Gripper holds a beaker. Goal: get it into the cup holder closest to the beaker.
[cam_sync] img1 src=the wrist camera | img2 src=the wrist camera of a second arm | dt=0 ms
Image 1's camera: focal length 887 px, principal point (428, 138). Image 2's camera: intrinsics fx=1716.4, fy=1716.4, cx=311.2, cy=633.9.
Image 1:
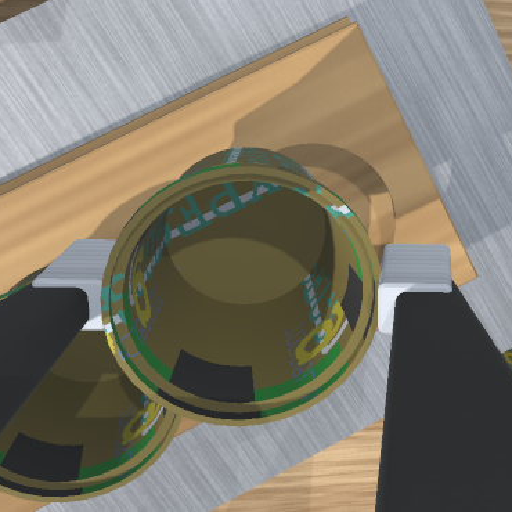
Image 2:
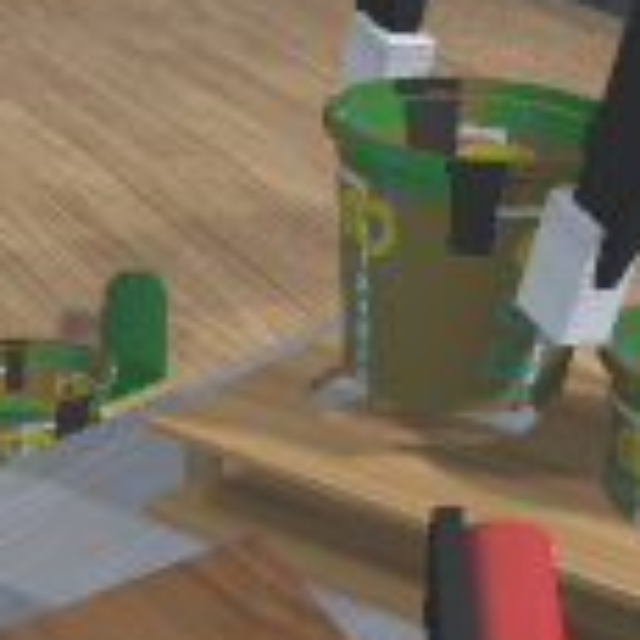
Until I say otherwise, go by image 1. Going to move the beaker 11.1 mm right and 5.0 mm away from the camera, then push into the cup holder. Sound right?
Yes. It's already straight, so go ahead.
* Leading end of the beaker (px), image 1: (246, 228)
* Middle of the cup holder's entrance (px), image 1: (311, 227)
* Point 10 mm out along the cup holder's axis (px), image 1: (316, 244)
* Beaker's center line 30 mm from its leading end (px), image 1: (245, 294)
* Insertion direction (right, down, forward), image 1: [-0.21, -0.21, 0.95]
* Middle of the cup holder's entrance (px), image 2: (423, 397)
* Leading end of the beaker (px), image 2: (454, 366)
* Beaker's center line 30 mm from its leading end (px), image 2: (479, 133)
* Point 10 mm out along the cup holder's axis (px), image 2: (429, 328)
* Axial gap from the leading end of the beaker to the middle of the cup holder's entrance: 9.4 mm
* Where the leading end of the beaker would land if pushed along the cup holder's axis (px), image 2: (448, 434)
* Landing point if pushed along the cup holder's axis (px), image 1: (246, 213)

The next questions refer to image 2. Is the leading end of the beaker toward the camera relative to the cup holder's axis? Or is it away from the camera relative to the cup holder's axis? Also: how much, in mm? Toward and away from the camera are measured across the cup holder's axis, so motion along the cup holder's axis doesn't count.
Toward, 11.6 mm
